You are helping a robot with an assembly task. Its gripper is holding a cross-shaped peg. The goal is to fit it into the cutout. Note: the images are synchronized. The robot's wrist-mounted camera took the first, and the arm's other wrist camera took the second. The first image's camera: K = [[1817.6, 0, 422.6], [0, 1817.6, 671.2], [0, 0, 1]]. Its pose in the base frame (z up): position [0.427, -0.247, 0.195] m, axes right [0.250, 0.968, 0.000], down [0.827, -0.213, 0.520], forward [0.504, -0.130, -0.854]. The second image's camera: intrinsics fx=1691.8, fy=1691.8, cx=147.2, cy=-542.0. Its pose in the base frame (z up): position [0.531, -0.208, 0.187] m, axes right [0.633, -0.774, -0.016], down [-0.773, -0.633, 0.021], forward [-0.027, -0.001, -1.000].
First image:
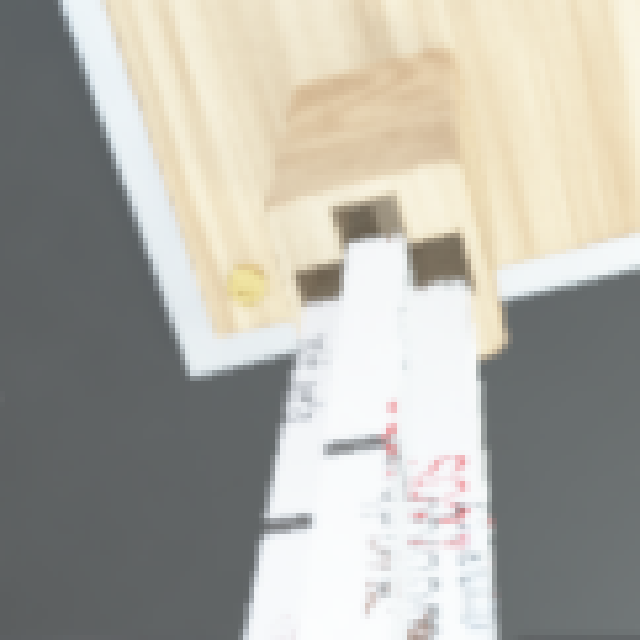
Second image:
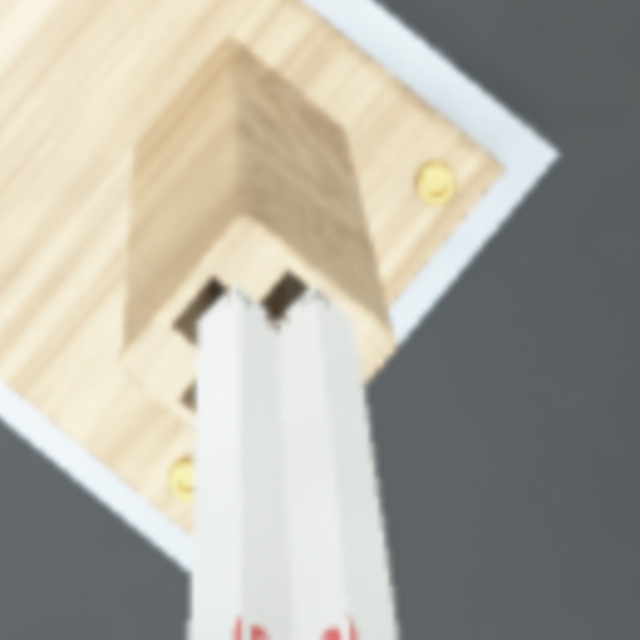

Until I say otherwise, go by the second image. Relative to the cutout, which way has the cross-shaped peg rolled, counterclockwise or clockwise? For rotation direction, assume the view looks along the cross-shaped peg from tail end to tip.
Clockwise
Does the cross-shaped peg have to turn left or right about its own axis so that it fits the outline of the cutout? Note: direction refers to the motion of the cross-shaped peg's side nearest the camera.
Left
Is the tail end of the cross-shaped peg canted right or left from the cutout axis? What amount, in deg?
Left, 1.8 degrees
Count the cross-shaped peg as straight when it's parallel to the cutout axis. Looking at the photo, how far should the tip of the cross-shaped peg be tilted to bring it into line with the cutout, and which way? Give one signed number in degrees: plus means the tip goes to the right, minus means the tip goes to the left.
-1.8°
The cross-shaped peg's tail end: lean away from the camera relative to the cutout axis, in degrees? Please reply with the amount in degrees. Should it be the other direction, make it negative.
1.1
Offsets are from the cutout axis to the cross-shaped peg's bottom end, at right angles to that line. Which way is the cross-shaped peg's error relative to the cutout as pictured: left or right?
Right
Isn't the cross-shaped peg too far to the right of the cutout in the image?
Yes
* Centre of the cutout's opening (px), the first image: (385, 283)
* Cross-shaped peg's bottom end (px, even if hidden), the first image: (389, 315)
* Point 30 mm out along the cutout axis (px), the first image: (378, 430)
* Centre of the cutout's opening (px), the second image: (258, 355)
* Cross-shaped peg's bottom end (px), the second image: (276, 354)
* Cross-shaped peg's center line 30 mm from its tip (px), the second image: (290, 625)
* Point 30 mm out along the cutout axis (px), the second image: (281, 610)
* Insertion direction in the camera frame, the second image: [0.02, -0.02, 1.00]
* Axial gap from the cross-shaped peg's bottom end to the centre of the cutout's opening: 2.5 mm
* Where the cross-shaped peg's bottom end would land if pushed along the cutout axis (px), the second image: (274, 338)
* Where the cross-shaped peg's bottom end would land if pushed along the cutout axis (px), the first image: (390, 305)
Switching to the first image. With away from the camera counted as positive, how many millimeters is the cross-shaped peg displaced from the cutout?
1.9 mm
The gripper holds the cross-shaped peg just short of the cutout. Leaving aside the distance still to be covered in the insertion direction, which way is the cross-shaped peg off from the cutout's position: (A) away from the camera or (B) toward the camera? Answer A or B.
A
